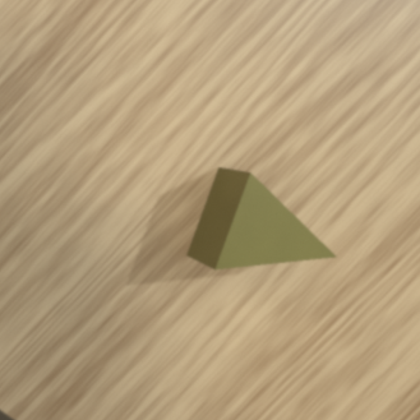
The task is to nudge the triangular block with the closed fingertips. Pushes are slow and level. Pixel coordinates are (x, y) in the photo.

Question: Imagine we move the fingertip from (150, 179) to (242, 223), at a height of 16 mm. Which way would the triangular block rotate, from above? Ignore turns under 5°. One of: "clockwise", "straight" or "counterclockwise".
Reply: straight
